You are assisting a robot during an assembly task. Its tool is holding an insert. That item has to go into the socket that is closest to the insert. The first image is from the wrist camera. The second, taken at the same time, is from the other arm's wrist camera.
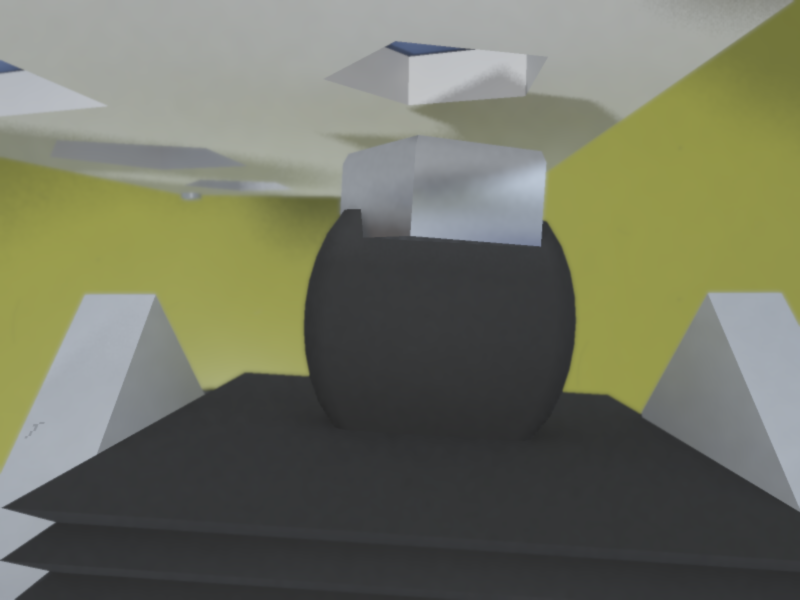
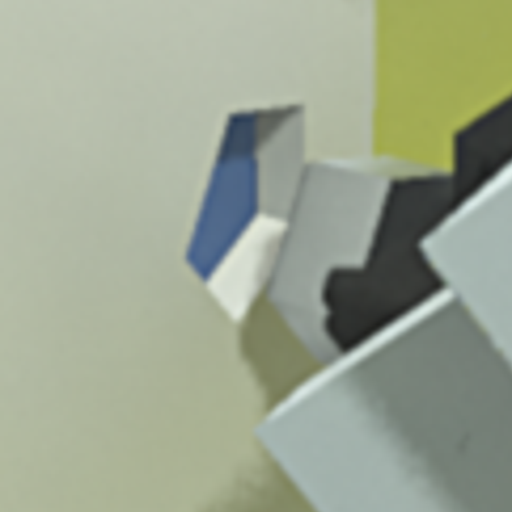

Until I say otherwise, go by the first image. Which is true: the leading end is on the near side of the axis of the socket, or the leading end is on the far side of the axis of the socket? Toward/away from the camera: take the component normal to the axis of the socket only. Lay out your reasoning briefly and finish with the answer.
The first image: leading end at (448,159), socket at (439,78)
The second image: leading end at (327,249), socket at (253,206)
Let g be the gap along the axis, d the offset away from the first image's camera, and s the offset to the right in the first image
s ≈ 1.1 mm
In the first image it looks 8.3 mm out along the axis: 0.97 g + 0.26 d = 8.3
In the second image it looks 2.1 mm across the axis (down is positive): 0.84 d - 0.54 s = 2.1
Solving: g = 7.7 mm, d = 3.2 mm
Answer: far side

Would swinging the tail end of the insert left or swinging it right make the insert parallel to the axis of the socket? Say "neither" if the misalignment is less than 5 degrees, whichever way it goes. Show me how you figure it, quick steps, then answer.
Leading end at (448,159)
30 mm back along its center line: (431,428)
If it were straight, that would be at (442,425)
The difference has a component of 10.8 px left
At about 8.85 px/mm, that's 10.8 / 8.85 = 1.2 mm
Its tail end leans asin(1.2 / 30) = 2° that way, so its leading end points right
Answer: neither

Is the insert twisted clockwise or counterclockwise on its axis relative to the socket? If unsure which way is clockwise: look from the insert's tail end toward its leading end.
clockwise

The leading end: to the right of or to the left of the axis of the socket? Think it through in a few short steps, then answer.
Leading end at (448,159), socket at (439,78)
Gap along the axis ≈ 7.7 mm
Pushed straight in, it lands at (449,87)
Its miss has a component of 10.5 px right
Scale that way ≈ 9.42 px/mm
Offset = 10.5 / 9.42 = 1.1 mm
Answer: right

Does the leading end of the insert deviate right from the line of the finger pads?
yes

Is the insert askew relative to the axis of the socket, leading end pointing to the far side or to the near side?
far side

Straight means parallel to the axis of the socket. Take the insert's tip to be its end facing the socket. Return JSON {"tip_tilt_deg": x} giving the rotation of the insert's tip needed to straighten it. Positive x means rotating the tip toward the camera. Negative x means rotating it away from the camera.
{"tip_tilt_deg": 3}
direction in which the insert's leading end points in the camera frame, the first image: [0.06, -1.00, -0.04]
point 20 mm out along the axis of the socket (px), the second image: (434,256)
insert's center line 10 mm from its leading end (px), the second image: (415,271)
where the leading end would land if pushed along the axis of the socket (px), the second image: (260,229)
